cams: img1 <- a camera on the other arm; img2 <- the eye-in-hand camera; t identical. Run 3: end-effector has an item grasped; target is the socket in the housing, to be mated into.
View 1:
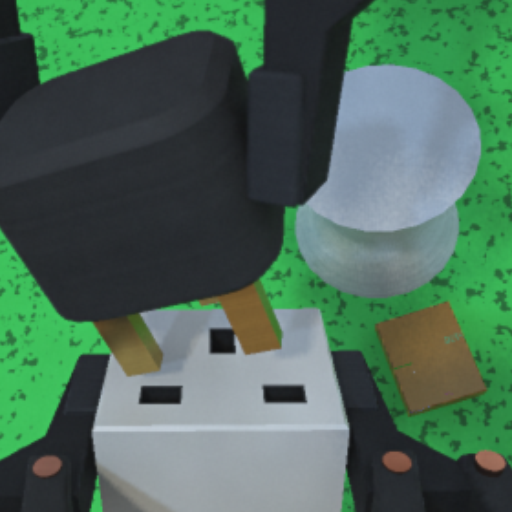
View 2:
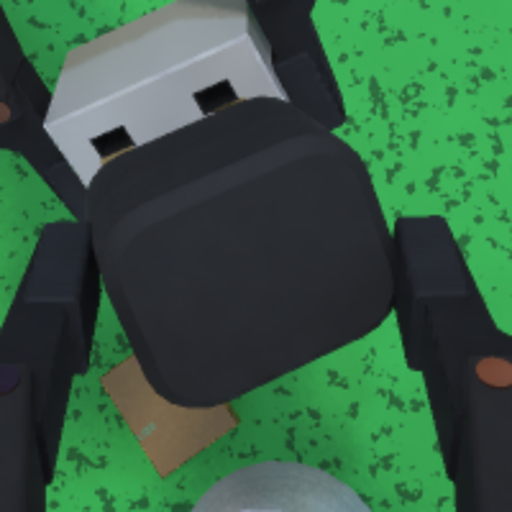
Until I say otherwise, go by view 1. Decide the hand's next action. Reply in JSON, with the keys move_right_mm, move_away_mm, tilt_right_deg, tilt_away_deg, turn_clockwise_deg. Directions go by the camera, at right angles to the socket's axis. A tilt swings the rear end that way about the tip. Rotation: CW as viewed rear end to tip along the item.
{"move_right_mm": 2.2, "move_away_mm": 0.0, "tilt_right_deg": 20, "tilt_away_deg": 9, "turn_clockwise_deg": -8}
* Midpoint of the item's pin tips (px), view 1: (210, 318)
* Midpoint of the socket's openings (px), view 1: (222, 362)
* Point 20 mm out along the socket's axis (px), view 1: (221, 270)
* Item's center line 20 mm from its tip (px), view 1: (167, 234)
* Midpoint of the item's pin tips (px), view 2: (195, 183)
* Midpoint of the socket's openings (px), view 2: (187, 158)
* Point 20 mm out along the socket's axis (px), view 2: (182, 220)
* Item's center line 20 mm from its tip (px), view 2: (219, 218)
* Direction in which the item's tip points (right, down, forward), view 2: [-0.22, -0.21, 0.95]
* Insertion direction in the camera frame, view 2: [0.01, -0.50, 0.87]
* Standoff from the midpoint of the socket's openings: 9.9 mm
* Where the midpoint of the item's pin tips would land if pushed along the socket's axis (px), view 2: (197, 154)
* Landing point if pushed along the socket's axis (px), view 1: (211, 363)
